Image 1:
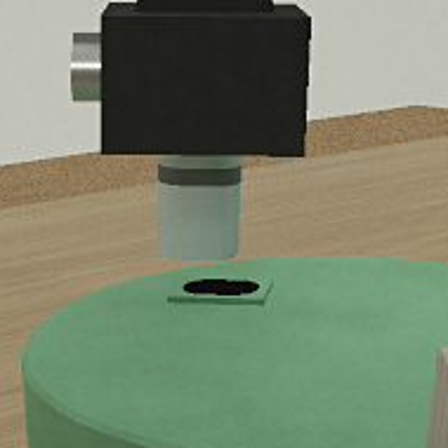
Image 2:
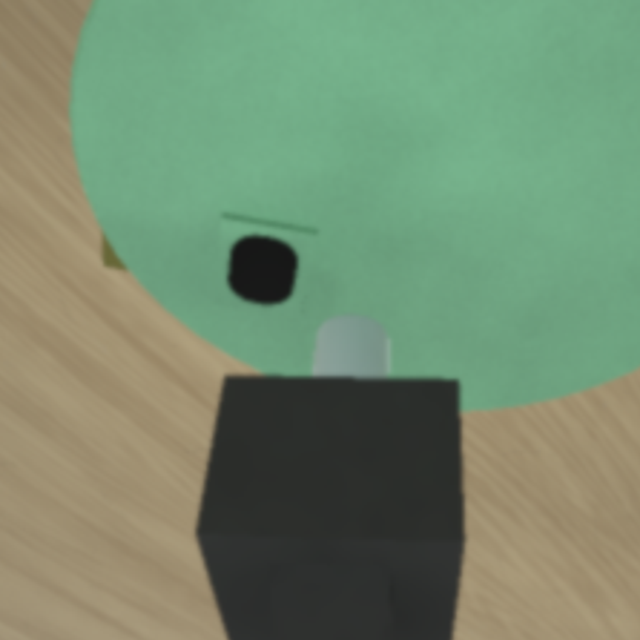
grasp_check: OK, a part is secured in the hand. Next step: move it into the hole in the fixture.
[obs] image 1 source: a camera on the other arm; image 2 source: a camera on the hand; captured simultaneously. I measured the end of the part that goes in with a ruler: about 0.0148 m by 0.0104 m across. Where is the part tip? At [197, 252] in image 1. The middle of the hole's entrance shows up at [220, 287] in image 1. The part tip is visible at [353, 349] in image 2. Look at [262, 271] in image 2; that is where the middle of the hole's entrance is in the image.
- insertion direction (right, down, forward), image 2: [0.06, -0.72, 0.69]
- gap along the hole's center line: 11 mm
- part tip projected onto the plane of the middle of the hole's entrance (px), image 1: [199, 310]
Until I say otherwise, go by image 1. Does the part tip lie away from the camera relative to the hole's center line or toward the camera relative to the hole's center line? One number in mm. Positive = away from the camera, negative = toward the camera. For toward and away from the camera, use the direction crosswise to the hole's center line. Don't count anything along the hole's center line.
-15
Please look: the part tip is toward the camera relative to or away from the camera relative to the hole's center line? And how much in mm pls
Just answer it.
toward, 15 mm
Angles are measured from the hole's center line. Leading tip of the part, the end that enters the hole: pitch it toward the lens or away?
Toward the lens
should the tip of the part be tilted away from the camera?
no
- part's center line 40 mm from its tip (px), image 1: [203, 31]
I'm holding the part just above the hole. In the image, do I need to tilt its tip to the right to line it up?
Yes
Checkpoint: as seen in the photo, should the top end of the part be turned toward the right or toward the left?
left
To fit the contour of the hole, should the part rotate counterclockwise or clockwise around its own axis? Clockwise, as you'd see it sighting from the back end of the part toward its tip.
clockwise
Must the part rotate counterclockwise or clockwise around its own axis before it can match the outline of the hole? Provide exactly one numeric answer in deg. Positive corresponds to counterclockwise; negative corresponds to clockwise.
-11
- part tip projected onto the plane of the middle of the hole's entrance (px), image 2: [358, 295]
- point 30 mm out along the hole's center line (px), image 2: [229, 428]
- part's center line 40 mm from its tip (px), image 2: [337, 588]
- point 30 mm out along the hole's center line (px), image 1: [216, 136]
